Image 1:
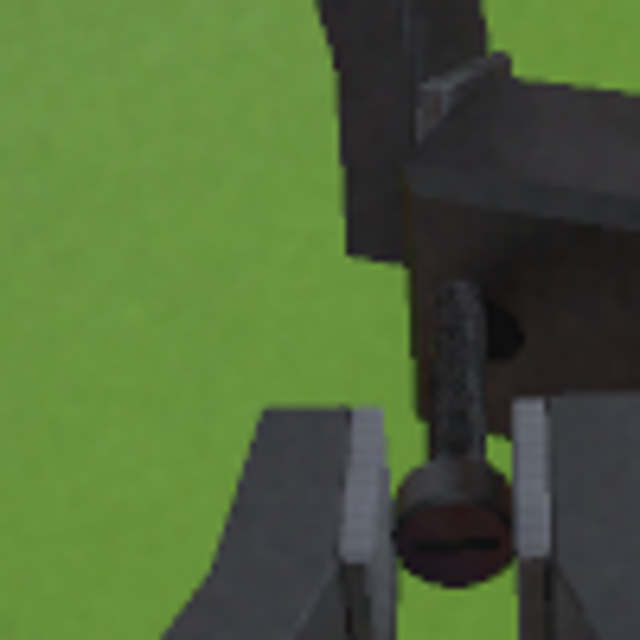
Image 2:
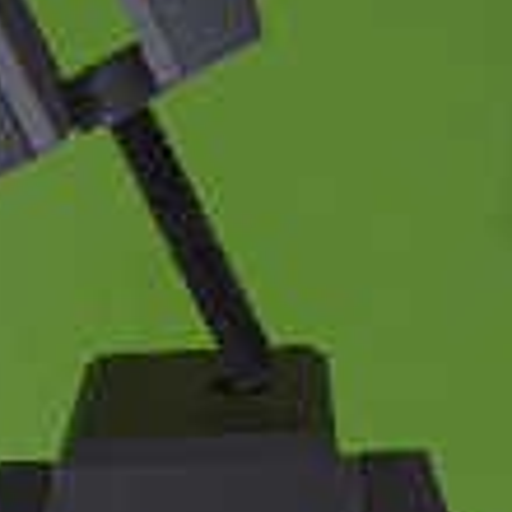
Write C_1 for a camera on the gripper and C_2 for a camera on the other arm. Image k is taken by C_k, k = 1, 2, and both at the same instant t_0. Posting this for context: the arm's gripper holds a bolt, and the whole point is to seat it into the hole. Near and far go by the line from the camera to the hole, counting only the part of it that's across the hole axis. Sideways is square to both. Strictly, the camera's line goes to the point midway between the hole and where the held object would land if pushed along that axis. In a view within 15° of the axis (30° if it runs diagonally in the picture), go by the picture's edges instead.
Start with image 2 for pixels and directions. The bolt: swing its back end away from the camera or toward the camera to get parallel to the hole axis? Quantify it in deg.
toward, 4 degrees
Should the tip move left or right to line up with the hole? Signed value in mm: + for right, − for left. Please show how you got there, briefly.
Tip at [258, 376], hole at [238, 384]
Gap along the axis ≈ 2.1 mm
Pushed straight in, it lands at [259, 397]
Its miss has a component of 19.7 px right
Scale that way ≈ 10.33 px/mm
Offset = 19.7 / 10.33 = 1.9 mm
Answer: -1.9
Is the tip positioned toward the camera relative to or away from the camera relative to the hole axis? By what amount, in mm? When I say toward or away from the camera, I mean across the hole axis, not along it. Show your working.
Image 2: tip at [258, 376], hole at [238, 384]
Image 1: tip at [459, 304], hole at [490, 332]
Let g be the gap along the axis, d the offset away from image 2's camera, and s the offset to the right in image 2
s ≈ 1.9 mm
In image 2 it looks 0.6 mm out along the axis: 0.93 g + 0.36 d = 0.6
In image 1 it looks -3.7 mm across the axis (right is positive): 0.58 d - 0.82 s = -3.7
Solving: g = 2.1 mm, d = -3.7 mm
Answer: toward, 3.7 mm
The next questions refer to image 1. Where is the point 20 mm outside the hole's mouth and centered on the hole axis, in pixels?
[393, 450]
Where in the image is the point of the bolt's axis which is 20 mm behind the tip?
[456, 442]
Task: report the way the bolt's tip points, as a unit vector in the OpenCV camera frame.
[0.11, -0.61, 0.78]
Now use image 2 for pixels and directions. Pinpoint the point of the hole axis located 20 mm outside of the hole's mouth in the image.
[231, 183]
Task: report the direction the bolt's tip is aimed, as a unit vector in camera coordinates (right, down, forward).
[0.47, 0.84, 0.29]
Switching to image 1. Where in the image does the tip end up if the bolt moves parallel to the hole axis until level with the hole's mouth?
[469, 292]
